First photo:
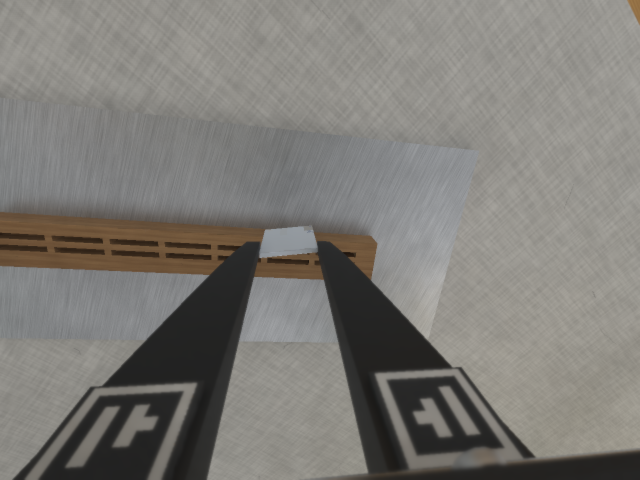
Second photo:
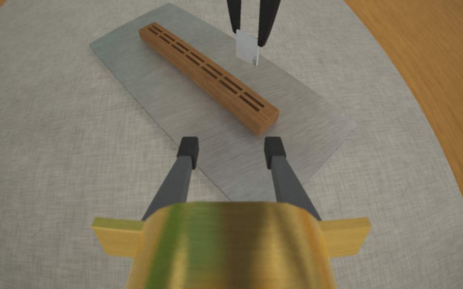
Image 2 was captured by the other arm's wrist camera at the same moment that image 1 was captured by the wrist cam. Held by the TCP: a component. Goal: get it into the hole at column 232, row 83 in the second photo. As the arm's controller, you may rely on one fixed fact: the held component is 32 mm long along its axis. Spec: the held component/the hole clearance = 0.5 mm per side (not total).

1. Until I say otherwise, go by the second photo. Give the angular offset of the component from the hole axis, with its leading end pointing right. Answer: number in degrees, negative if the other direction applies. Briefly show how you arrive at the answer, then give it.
Leading end at (246, 60)
30 mm back along its center line: (247, 35)
If it were straight, that would be at (247, 35)
The difference has a component of 0.0 px right
At about 1.13 px/mm, that's 0.0 / 1.13 = 0.0 mm
Its tail end leans asin(0.0 / 30) = 0° that way
Final answer: 0

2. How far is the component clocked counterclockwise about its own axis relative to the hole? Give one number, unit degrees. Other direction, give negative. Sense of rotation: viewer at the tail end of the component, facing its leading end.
+10

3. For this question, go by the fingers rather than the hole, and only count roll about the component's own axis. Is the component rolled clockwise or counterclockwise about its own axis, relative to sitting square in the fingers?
Counterclockwise

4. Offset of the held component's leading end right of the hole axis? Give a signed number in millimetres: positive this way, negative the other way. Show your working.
Leading end at (246, 60), hole at (232, 83)
Gap along the axis ≈ 17.4 mm
Pushed straight in, it lands at (245, 73)
Its miss has a component of 12.6 px right
Scale that way ≈ 1.01 px/mm
Offset = 12.6 / 1.01 = 12.5 mm
Final answer: +12.5

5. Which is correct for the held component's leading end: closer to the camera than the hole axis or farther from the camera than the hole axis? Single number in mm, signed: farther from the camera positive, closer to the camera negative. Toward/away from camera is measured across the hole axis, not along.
+14.4

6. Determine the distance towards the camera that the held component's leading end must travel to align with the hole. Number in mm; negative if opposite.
+14.4
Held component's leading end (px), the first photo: (288, 229)
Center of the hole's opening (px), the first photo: (288, 251)
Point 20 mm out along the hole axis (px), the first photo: (288, 265)
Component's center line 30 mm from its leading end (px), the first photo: (288, 251)
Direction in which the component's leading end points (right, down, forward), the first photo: [-0.10, -0.33, 0.94]
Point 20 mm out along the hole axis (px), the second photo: (233, 68)
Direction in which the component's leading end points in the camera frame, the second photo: [0.00, 0.52, 0.85]
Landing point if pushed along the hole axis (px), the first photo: (288, 220)
